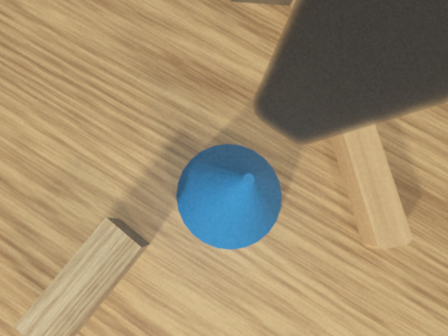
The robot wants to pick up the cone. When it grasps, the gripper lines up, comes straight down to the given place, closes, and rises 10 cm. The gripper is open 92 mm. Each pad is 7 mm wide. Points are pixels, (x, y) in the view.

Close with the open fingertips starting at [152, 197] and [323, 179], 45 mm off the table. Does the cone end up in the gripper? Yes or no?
Yes
